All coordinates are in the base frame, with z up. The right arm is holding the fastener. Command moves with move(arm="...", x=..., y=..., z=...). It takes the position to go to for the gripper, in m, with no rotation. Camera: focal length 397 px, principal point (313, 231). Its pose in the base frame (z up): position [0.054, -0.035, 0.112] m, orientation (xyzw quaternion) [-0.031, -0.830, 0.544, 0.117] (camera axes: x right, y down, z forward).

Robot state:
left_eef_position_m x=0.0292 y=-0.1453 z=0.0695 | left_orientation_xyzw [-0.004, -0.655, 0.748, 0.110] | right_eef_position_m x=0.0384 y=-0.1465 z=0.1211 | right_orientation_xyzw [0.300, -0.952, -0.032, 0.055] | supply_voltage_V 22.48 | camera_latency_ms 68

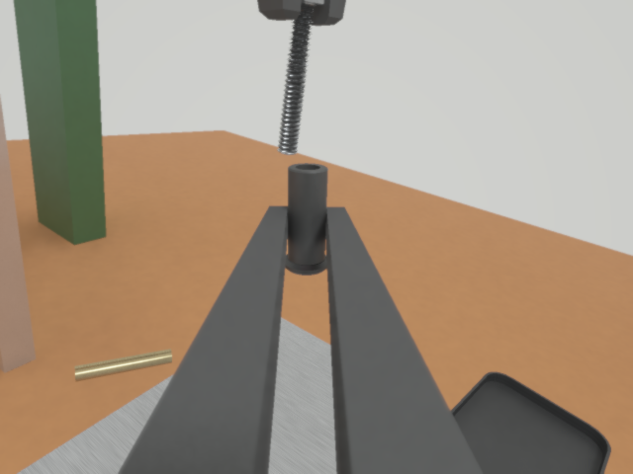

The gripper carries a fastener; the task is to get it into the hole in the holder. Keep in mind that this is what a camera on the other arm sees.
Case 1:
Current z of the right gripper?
0.1211 m
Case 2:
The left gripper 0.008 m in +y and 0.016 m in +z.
move(arm="left", x=0.0292, y=-0.1373, z=0.0855)
